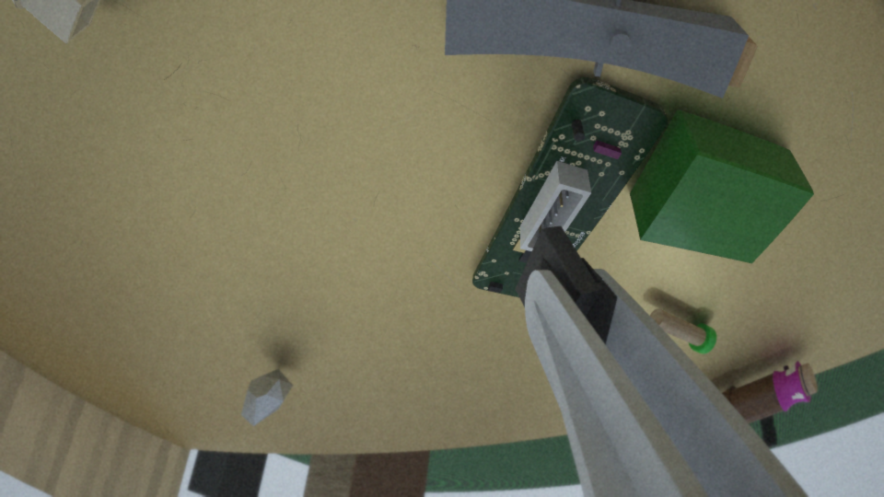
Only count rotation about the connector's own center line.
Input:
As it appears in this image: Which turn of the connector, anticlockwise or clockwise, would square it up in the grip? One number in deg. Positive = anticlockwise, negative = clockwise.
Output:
3
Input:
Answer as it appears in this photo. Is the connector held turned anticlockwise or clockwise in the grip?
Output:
clockwise
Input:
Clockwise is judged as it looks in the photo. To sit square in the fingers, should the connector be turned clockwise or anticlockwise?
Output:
anticlockwise
